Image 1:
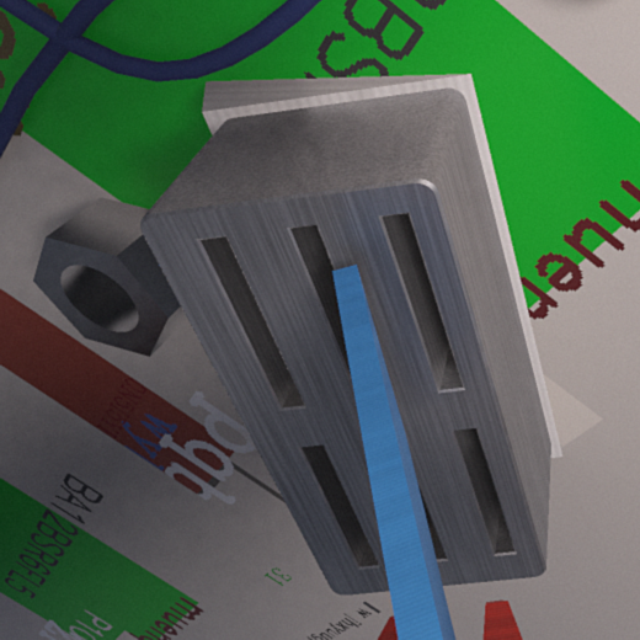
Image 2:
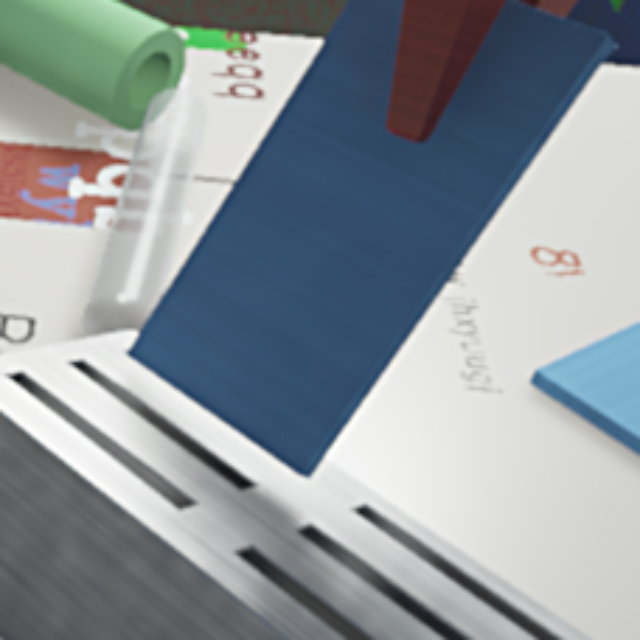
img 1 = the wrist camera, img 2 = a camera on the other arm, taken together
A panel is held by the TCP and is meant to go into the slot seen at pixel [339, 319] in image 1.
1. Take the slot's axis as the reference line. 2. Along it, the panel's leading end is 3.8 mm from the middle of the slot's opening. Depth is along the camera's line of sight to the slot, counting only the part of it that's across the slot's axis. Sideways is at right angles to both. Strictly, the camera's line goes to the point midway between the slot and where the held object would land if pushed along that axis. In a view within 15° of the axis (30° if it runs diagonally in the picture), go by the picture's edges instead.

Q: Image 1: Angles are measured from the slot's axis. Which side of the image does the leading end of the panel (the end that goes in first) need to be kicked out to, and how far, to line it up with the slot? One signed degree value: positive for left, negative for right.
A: -17.3°
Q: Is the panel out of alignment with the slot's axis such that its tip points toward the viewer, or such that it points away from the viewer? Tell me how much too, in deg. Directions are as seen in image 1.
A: away, 11.5°
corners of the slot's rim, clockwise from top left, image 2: (66, 362), (83, 358), (257, 484), (240, 489)
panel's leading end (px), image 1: (371, 357)
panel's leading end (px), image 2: (212, 414)
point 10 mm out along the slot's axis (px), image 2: (180, 366)
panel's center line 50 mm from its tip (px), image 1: (428, 617)
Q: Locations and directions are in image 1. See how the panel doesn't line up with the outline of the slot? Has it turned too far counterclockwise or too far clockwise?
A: clockwise
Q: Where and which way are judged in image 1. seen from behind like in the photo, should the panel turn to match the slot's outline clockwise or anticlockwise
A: anticlockwise
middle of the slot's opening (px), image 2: (157, 420)
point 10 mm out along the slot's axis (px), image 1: (323, 361)
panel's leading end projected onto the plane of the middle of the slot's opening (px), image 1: (376, 342)
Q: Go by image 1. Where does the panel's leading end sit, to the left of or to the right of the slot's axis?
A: right
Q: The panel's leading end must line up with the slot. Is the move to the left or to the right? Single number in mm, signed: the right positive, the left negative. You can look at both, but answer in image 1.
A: -7
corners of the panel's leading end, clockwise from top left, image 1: (332, 270), (356, 263), (405, 433), (384, 440)
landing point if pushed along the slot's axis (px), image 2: (203, 435)
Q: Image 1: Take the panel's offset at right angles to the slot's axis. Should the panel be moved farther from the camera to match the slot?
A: No
